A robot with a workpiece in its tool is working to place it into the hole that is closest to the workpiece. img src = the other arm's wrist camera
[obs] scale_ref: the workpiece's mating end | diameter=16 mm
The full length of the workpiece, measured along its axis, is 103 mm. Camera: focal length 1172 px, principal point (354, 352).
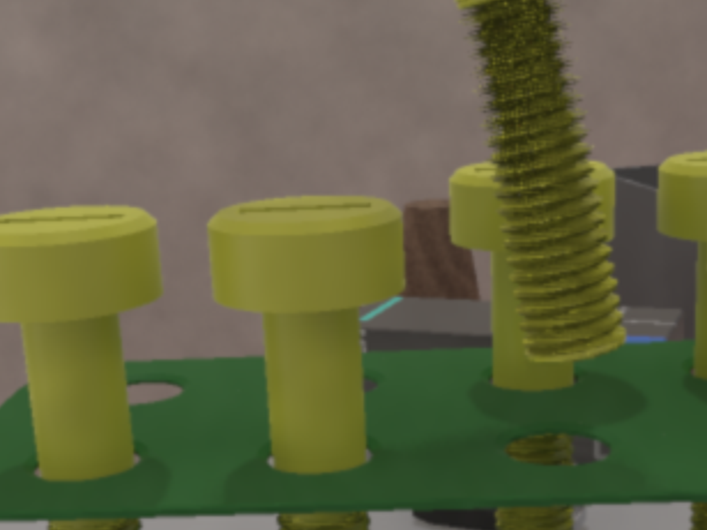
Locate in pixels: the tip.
(575, 349)
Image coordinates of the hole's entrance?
(557, 442)
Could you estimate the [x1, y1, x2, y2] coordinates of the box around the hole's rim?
[503, 425, 611, 461]
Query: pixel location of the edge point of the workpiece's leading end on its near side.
(576, 361)
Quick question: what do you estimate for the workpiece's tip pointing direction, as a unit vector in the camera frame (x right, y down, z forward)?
[0.22, 0.95, 0.21]
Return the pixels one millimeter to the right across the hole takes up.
6.2
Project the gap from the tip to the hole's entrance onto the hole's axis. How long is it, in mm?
18 mm
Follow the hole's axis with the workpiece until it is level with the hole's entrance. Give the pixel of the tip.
(576, 458)
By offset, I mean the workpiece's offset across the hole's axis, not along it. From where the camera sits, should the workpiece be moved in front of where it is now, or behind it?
behind
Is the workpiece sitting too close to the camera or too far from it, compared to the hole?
Too close
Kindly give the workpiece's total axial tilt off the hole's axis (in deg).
10
